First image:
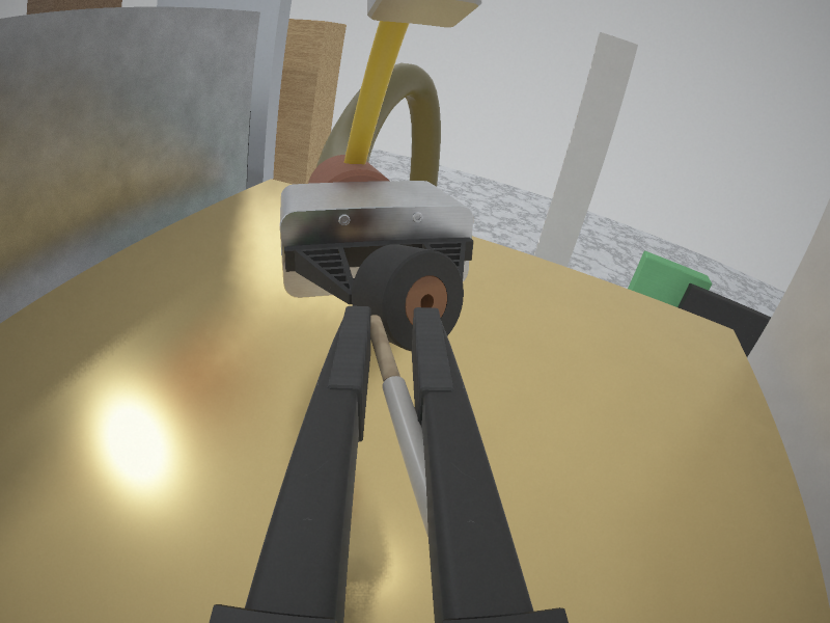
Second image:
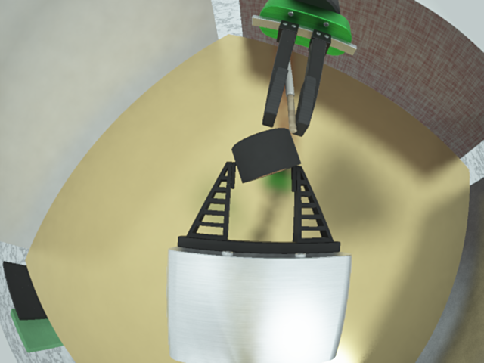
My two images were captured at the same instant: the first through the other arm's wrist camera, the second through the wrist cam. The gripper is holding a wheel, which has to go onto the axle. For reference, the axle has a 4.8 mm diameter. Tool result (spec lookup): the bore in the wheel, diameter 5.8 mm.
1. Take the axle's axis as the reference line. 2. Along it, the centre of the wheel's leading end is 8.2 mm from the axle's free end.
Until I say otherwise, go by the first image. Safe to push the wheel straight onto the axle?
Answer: Not yet. Swing the wheel's rear end 27 degrees to the right and 7 degrees toward the viewer, pivoting on its leading end. Shift the wheel 18.6 mm to the left and 7.4 mm toward the viewer. Then push it straight on.
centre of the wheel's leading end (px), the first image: (427, 302)
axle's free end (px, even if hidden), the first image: (373, 320)
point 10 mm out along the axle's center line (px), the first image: (368, 303)
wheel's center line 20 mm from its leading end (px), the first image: (394, 291)
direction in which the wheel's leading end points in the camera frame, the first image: [0.61, 0.21, -0.76]
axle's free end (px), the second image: (292, 131)
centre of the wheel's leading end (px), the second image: (260, 139)
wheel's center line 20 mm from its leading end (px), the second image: (271, 172)
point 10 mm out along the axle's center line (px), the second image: (293, 145)
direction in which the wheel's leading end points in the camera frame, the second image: [-0.31, -0.95, 0.04]
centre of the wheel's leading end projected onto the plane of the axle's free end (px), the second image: (260, 128)
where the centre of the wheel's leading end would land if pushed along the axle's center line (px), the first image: (433, 315)
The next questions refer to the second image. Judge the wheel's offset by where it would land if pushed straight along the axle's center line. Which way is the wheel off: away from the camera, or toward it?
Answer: toward
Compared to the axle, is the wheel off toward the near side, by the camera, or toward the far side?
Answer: Toward the near side, 3.6 mm.
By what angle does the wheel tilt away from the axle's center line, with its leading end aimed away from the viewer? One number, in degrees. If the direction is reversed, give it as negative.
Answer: -20
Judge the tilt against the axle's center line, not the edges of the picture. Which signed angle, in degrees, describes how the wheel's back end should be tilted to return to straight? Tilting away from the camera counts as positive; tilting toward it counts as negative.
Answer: -20°
